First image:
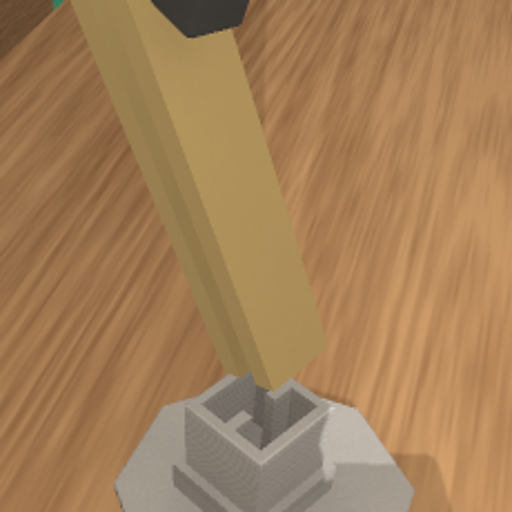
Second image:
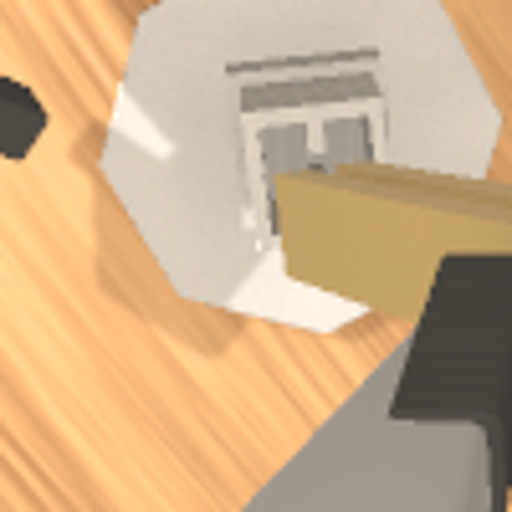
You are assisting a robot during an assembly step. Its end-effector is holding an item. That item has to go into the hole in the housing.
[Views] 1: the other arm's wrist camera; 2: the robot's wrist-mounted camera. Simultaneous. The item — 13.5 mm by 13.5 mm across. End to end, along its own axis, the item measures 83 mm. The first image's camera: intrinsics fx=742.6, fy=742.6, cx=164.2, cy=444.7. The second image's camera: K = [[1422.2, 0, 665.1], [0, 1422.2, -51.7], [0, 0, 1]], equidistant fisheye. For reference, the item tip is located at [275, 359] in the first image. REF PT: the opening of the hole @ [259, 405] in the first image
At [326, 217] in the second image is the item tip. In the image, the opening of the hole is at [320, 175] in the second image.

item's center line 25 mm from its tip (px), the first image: [230, 234]
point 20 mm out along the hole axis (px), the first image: [266, 324]
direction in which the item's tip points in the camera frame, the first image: [0.37, 0.73, 0.58]
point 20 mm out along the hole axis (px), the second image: [330, 217]
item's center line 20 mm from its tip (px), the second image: [397, 236]
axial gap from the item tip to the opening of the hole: 9.9 mm
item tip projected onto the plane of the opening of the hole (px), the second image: [321, 197]
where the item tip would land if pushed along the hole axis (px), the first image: [271, 397]
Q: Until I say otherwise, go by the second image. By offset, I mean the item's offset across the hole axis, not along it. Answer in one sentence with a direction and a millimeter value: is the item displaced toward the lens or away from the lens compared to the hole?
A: It is displaced 3.1 mm away from the lens.
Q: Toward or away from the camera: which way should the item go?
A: Toward the camera
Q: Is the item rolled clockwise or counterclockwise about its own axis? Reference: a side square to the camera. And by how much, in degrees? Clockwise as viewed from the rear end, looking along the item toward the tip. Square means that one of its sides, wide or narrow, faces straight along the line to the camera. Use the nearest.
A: 22° counterclockwise
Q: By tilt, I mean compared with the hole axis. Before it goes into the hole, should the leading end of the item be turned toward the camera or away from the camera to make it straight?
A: toward
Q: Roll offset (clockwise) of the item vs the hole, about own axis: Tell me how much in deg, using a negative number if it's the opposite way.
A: 3
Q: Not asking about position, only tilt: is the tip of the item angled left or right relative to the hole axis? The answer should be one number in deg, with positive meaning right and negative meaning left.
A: -23
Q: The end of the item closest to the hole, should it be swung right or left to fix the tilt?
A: It should be swung right.
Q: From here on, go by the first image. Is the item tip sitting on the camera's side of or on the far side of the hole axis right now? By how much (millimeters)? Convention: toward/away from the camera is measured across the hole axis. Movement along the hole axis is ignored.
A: 2.3 mm to the far side
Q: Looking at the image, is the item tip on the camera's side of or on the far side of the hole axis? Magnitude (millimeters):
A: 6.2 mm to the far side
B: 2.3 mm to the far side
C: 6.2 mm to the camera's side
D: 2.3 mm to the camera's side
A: B
